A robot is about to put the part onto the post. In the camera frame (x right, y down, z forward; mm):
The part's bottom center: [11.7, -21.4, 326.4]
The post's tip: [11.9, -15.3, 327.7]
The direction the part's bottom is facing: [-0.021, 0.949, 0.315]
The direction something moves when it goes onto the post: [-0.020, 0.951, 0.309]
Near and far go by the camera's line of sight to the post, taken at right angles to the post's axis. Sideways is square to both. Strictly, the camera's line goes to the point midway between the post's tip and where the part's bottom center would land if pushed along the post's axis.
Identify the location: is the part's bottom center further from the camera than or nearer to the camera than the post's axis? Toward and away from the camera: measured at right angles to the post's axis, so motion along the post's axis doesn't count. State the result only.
further
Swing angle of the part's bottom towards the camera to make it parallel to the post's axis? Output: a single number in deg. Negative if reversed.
0
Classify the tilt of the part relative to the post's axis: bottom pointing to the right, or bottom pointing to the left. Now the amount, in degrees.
0°
